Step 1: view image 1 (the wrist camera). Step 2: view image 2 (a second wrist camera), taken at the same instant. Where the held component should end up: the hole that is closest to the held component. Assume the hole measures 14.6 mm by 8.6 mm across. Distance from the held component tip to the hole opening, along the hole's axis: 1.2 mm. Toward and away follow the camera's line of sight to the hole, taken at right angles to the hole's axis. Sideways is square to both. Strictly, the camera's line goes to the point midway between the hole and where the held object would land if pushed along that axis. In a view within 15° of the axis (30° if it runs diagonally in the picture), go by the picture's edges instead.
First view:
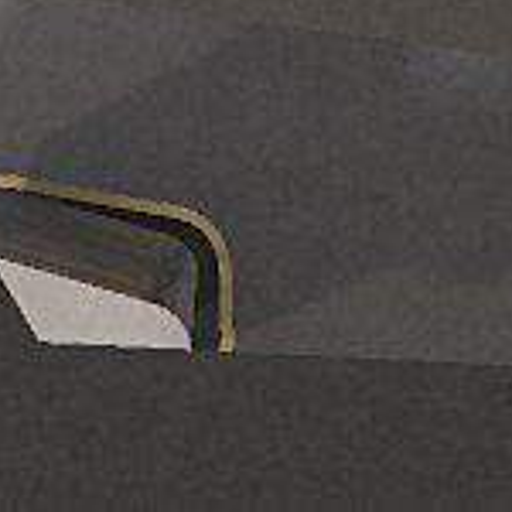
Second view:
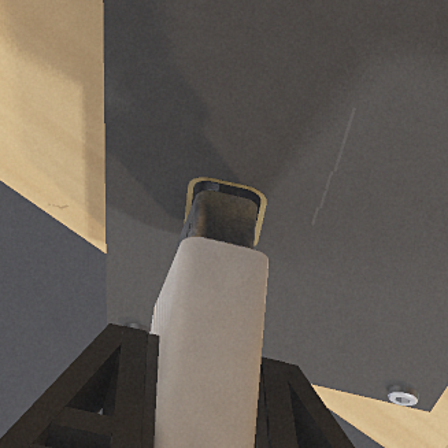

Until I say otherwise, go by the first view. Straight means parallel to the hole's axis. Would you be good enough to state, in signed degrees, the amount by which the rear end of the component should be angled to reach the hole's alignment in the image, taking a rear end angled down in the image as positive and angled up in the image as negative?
-8.4°

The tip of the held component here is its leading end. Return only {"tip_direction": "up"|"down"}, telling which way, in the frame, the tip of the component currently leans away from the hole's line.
{"tip_direction": "up"}

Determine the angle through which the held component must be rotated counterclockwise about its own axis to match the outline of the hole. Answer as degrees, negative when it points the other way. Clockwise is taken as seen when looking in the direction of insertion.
8.9

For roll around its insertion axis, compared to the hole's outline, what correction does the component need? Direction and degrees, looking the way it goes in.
Counterclockwise 8.9°

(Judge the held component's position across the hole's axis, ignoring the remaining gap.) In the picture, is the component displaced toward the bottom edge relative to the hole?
No

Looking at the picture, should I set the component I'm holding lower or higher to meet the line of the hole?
lower
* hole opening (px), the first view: (96, 277)
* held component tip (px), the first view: (72, 271)
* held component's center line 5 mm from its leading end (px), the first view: (38, 314)
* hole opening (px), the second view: (224, 214)
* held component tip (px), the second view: (216, 224)
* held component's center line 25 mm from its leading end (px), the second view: (194, 403)
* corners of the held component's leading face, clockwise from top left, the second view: (199, 185), (261, 200), (232, 259), (175, 246)
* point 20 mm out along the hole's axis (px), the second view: (190, 358)
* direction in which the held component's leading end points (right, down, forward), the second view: [0.11, -0.72, 0.69]
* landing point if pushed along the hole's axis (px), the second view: (218, 216)
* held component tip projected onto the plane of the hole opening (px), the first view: (82, 263)
